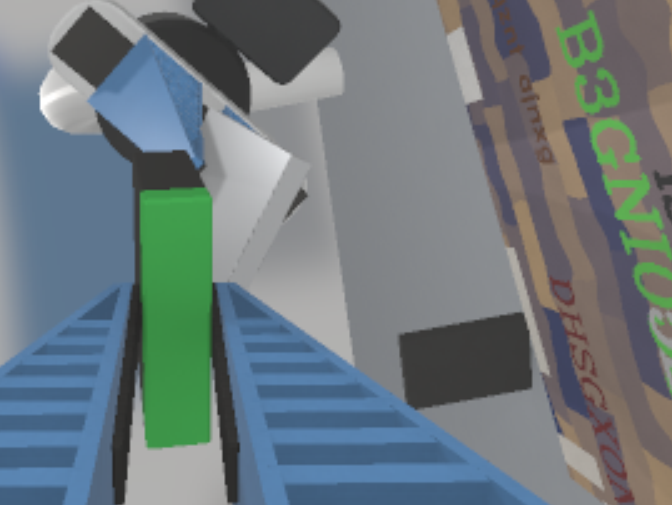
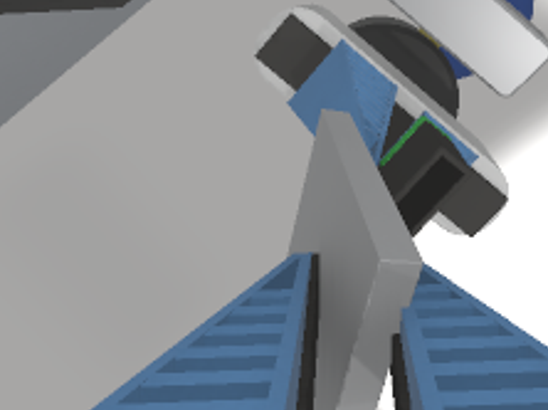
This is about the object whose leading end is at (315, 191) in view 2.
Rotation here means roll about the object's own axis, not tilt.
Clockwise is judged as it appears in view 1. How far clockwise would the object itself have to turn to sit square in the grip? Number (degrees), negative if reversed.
15
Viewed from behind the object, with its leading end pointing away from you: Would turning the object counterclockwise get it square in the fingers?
yes
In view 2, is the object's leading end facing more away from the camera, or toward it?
away
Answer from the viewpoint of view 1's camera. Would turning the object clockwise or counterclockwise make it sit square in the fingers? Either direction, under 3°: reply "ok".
clockwise
